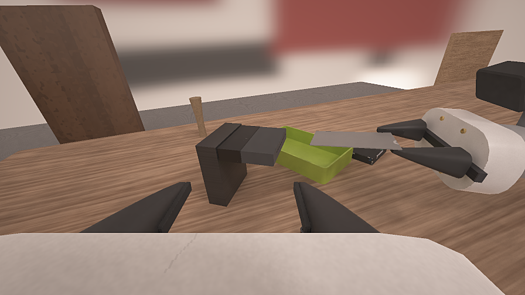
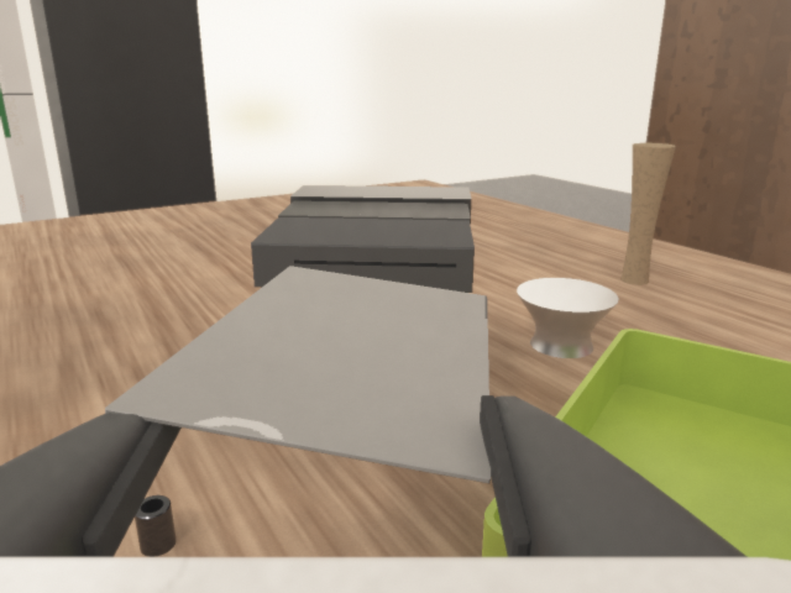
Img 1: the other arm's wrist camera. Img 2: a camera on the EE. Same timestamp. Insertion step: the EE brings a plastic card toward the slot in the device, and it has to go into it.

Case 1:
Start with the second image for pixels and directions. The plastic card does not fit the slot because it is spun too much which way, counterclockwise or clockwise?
clockwise

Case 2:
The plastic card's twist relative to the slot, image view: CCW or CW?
CW

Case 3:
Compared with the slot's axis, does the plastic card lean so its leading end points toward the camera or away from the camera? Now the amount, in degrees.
Away, 3 degrees

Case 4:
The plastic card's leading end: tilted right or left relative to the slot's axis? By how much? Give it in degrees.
Right, 5 degrees

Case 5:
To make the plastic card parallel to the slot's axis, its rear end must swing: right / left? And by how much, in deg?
Right, 5 degrees

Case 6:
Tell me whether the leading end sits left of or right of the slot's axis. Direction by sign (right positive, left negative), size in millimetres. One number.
+5

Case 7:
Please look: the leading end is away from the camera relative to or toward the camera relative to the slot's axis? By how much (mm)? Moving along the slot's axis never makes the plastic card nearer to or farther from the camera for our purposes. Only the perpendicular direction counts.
Toward, 9 mm

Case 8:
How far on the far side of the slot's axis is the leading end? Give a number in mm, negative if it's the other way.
-9

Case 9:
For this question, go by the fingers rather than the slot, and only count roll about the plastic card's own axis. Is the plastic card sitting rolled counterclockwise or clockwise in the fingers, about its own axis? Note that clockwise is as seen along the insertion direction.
Clockwise
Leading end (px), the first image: (313, 137)
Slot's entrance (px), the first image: (281, 142)
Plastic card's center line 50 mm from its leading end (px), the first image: (358, 139)
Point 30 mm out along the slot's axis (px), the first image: (305, 144)
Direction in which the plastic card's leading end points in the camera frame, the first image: [-0.92, -0.06, 0.38]
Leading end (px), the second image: (386, 282)
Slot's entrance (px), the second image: (374, 263)
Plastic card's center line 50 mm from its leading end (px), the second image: (347, 349)
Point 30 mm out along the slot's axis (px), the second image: (364, 295)
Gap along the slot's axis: 38 mm
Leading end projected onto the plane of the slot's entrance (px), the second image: (396, 244)
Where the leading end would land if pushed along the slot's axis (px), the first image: (282, 135)
